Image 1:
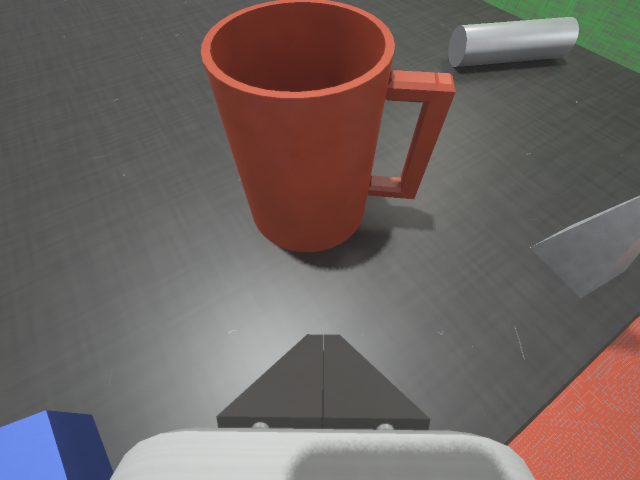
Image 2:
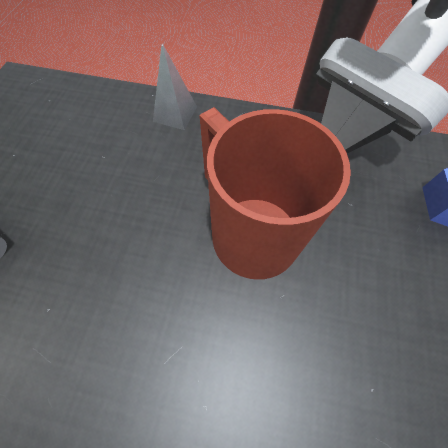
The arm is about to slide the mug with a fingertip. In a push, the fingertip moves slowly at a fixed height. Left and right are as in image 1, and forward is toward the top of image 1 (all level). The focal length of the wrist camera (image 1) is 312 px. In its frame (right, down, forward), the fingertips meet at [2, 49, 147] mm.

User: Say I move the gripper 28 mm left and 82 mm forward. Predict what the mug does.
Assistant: It slides, and turns clockwise by about 20° (seen from above).

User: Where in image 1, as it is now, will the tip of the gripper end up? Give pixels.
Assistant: [276, 207]

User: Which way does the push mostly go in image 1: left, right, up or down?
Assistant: up

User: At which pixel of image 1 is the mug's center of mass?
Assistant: [316, 153]

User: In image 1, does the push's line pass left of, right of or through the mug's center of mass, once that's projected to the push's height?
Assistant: Left of it

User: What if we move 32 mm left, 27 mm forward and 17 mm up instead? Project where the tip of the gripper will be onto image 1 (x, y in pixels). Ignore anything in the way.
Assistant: [254, 277]

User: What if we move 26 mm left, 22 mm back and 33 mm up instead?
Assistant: [249, 386]

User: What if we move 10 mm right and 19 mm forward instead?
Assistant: [343, 305]
